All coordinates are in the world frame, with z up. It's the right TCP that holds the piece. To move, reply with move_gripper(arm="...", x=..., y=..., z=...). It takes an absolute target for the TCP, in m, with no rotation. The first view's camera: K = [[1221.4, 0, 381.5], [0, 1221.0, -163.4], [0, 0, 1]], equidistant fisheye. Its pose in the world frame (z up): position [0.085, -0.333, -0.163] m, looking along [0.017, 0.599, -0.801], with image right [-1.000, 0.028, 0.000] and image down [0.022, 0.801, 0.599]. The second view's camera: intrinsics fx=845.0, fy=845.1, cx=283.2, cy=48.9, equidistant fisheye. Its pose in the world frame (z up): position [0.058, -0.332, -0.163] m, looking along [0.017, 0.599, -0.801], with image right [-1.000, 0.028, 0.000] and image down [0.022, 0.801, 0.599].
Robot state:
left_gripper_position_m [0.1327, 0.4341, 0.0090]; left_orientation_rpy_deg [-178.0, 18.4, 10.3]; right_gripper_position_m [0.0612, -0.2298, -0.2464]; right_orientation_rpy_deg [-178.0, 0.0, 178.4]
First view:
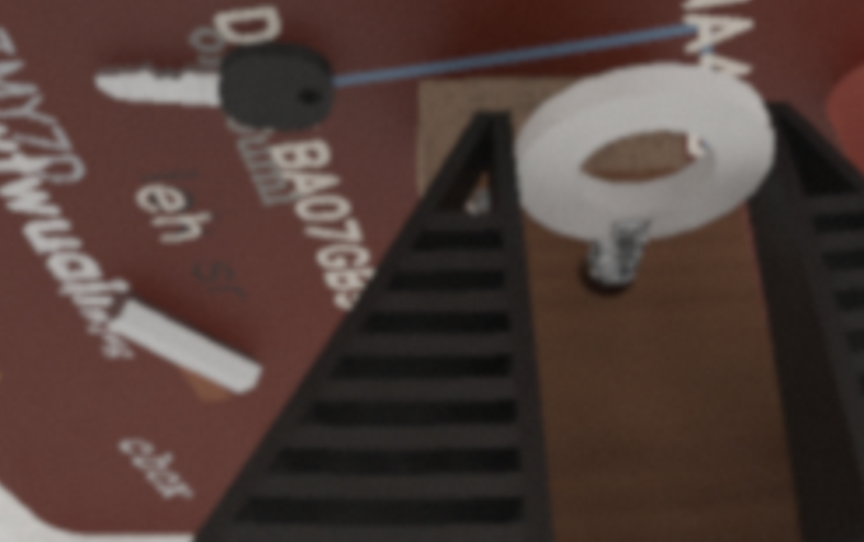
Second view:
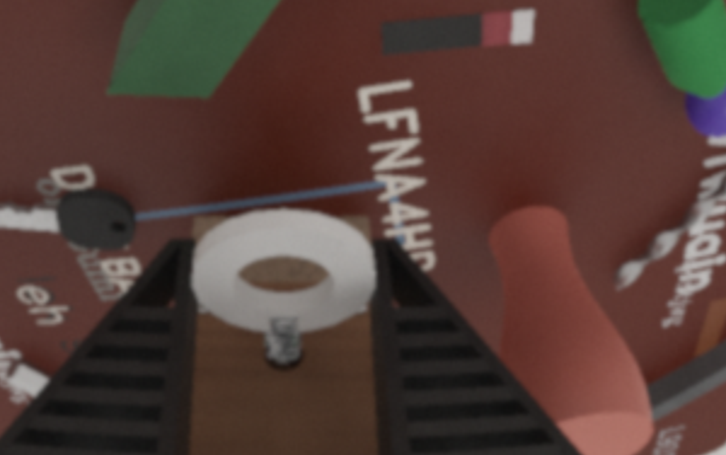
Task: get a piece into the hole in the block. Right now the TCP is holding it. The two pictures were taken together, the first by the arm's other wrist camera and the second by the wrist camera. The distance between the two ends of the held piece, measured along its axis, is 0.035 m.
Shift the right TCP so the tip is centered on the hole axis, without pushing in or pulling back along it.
move_gripper(arm="right", x=0.0611, y=-0.2298, z=-0.2481)
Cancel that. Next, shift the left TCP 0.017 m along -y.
move_gripper(arm="left", x=0.1327, y=0.4171, z=0.0090)
